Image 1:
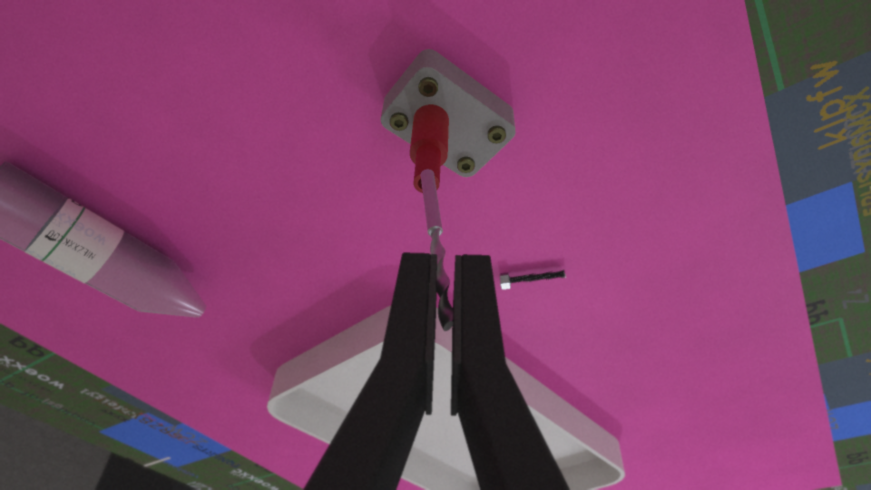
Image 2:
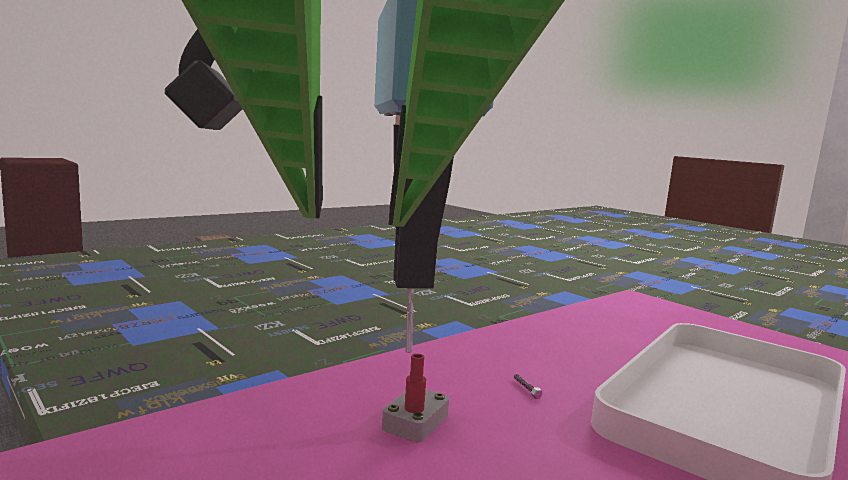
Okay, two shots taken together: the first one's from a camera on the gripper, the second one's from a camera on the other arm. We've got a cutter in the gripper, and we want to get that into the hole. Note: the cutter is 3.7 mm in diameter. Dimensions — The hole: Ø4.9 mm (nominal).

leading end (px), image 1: (427, 173)
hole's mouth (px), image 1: (426, 183)
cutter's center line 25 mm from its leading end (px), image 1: (436, 238)
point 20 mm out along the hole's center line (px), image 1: (422, 233)
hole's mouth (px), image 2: (417, 356)
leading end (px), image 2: (408, 352)
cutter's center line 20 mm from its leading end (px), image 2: (409, 317)
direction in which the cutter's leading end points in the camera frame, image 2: [-0.04, 1.00, 0.07]
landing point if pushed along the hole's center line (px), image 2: (408, 355)
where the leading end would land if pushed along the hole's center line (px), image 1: (427, 168)

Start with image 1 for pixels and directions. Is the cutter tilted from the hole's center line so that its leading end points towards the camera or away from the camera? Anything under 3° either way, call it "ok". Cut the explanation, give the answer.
ok

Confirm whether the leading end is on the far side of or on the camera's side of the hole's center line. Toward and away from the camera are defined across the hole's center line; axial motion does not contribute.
camera's side

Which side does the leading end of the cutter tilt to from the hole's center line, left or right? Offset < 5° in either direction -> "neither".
left

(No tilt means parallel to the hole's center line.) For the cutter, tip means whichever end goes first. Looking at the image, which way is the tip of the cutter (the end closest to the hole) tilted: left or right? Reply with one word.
left

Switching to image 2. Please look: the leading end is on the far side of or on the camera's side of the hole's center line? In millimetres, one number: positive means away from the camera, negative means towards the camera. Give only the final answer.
-0.6
